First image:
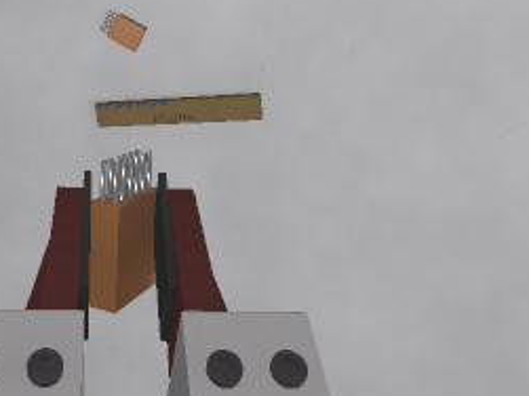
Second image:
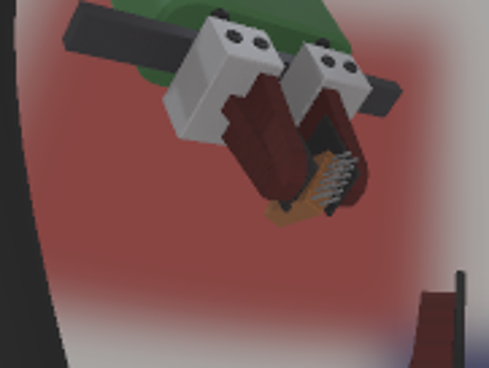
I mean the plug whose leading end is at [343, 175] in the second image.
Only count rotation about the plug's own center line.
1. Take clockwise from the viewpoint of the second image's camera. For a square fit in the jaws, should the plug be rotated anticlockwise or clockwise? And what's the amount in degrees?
anticlockwise, 31°
